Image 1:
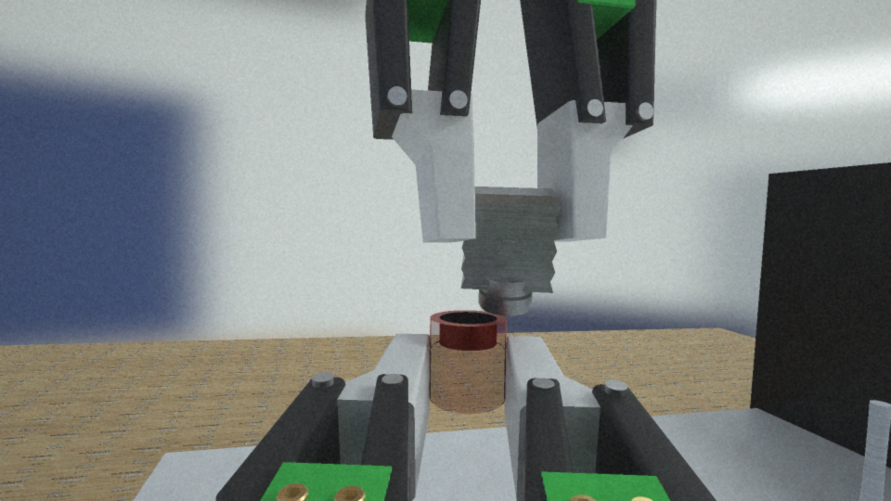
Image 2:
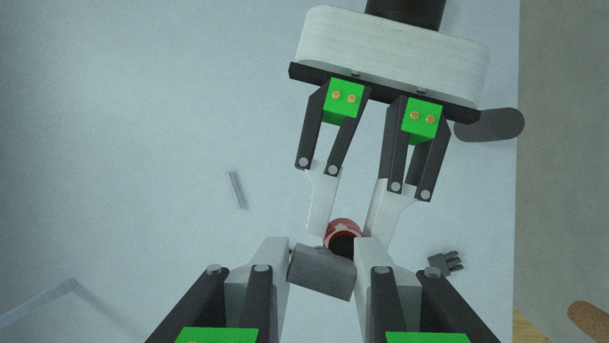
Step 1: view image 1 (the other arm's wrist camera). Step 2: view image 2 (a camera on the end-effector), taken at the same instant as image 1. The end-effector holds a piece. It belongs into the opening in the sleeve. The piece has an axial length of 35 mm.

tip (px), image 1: (504, 305)
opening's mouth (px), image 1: (468, 317)
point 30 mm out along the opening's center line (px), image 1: (469, 212)
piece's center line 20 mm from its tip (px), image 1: (508, 241)
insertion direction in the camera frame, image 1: [-0.01, 1.00, 0.07]
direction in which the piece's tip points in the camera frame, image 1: [-0.02, 0.96, 0.29]
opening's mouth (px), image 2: (345, 251)
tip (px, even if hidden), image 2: (319, 262)
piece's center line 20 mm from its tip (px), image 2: (320, 269)
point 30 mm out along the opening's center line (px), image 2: (350, 276)
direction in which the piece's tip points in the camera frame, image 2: [0.01, 0.13, 0.99]
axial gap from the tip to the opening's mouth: 0.2 cm
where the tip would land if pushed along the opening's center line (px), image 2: (319, 260)
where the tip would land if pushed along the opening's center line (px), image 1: (504, 312)
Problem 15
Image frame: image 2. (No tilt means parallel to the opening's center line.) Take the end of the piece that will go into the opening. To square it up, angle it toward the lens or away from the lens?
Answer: Toward the lens
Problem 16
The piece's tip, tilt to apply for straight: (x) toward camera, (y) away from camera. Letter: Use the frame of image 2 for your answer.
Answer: x
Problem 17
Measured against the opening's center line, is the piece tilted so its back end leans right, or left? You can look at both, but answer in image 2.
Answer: right
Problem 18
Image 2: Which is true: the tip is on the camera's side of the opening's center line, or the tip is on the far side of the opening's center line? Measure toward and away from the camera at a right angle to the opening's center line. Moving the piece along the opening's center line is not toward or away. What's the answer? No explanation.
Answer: far side
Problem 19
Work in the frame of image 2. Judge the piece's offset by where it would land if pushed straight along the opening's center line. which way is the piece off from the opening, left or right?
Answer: left
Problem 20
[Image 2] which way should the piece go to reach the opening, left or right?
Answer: right
